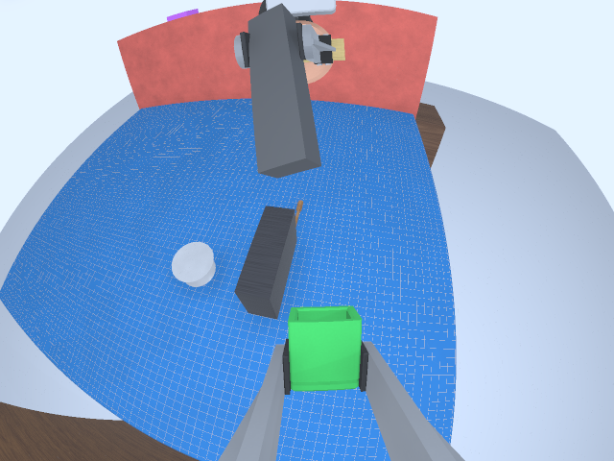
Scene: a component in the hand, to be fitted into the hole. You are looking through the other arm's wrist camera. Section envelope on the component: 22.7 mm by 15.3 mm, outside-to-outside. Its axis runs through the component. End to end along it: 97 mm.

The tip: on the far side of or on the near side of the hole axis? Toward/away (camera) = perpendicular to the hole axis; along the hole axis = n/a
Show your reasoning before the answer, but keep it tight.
Tip at x=290, y=169, hole at x=323, y=313
Gap along the axis ≈ 63.7 mm
Pushed straight in, it lands at x=292, y=319
Its miss has a component of 5.6 px to the near side
Scale that way ≈ 0.68 px/mm
Offset = 5.6 / 0.68 = 8.2 mm
Answer: Near side
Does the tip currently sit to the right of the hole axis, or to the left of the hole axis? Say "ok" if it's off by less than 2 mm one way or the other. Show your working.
Tip at x=290, y=169, hole at x=323, y=313
Gap along the axis ≈ 63.7 mm
Pushed straight in, it lands at x=292, y=319
Its miss has a component of 31.1 px left
Scale that way ≈ 2.27 px/mm
Offset = 31.1 / 2.27 = 13.7 mm
Answer: Left
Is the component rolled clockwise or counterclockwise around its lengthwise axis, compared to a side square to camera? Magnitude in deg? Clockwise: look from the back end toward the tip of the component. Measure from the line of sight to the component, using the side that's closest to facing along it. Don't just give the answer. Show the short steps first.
Across its tip, its midline runs from x=268, y=175 to x=314, y=162
Square to the camera, that would run from x=263, y=173 to x=316, y=166
So it's rolled about 28° clockwise
Answer: Clockwise, 28 deg
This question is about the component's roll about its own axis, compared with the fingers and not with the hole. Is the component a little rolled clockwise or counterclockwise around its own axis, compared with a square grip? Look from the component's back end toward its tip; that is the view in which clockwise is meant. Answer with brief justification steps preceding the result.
Across its tip, its midline runs from x=268, y=175 to x=314, y=162
Square in the fingers, that would run from x=264, y=174 to x=316, y=164
So it's rolled about 20° clockwise
Answer: Clockwise
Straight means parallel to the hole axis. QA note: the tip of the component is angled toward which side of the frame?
Right
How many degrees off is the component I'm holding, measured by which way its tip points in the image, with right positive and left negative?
7°
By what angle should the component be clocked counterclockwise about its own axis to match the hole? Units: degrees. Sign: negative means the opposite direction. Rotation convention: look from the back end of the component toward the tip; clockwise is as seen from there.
27
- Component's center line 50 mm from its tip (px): x=278, y=75
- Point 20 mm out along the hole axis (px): x=323, y=270
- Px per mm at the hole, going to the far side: 0.6
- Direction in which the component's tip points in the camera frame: [0.14, 0.99, -0.02]
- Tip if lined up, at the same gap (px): x=321, y=173
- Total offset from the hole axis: 16.0 mm
